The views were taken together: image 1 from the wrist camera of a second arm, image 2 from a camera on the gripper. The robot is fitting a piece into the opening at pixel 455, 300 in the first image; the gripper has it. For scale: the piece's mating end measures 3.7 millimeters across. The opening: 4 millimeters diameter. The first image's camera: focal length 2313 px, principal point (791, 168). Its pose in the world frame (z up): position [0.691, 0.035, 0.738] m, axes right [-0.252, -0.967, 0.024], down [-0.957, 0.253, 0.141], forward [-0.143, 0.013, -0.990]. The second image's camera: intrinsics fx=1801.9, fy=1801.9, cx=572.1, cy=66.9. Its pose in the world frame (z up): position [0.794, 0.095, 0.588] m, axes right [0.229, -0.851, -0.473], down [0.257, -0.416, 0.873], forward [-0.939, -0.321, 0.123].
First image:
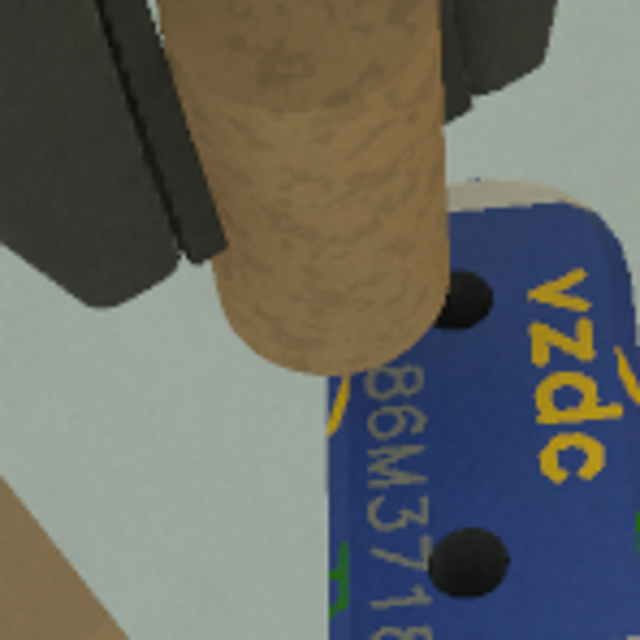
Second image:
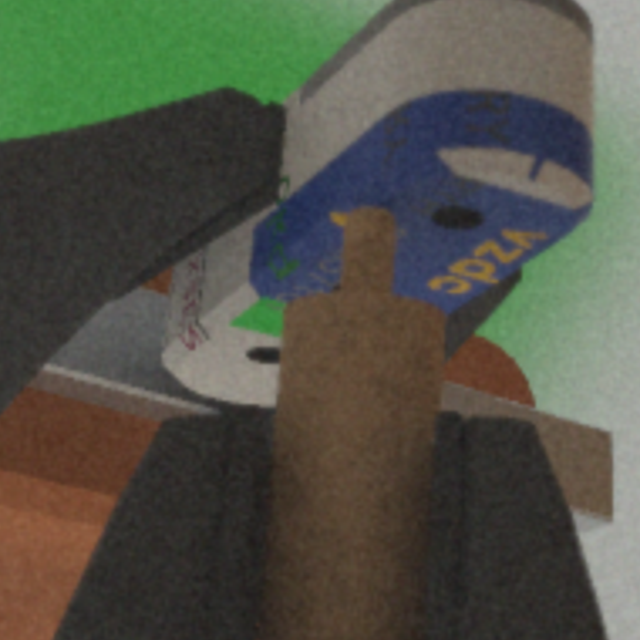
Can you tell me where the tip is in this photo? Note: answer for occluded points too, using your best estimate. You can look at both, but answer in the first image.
(342, 341)
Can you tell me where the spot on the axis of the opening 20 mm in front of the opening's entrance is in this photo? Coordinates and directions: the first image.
(415, 50)
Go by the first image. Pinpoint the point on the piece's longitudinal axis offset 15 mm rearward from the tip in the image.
(323, 193)
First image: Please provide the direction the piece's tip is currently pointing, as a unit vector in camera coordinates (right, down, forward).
[-0.10, 0.53, 0.84]
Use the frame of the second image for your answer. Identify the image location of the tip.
(371, 214)
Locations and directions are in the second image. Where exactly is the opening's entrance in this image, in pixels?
(458, 218)
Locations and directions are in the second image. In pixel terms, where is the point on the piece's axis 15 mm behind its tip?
(358, 422)
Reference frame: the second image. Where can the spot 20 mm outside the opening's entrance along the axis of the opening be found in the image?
(447, 487)
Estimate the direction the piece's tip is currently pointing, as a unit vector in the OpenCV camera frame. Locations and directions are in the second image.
[0.02, -0.92, 0.39]
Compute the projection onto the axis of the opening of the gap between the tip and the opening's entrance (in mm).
0 mm
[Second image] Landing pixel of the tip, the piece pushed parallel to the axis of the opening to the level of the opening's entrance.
(371, 209)
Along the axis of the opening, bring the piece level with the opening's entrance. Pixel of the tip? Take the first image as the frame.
(343, 345)
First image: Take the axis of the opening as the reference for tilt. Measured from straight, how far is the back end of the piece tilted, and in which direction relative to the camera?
8°, toward the camera
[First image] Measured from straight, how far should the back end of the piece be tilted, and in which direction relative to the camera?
8°, away from the camera
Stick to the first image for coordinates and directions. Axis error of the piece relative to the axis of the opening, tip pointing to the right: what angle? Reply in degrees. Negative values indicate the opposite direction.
-3
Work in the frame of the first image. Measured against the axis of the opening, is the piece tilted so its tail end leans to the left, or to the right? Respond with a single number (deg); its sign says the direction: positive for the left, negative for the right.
-3
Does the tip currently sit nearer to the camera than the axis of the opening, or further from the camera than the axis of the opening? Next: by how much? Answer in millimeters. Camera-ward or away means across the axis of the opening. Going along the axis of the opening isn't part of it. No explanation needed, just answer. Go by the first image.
Nearer, 1 mm
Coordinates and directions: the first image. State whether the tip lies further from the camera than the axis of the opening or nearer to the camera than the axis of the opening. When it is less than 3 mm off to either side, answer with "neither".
neither
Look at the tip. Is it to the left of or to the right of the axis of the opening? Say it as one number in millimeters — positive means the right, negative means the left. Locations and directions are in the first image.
-6
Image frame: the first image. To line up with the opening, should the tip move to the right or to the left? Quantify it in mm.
Right, 6 mm
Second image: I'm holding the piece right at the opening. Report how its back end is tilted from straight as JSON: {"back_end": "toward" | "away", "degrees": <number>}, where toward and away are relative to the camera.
{"back_end": "away", "degrees": 8}
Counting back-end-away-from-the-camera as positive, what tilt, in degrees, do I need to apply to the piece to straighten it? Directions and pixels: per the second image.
-8 degrees
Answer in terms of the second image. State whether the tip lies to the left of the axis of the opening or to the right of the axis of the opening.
Left
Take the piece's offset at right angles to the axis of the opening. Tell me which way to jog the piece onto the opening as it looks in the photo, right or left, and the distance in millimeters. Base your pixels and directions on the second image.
Right, 6 millimeters
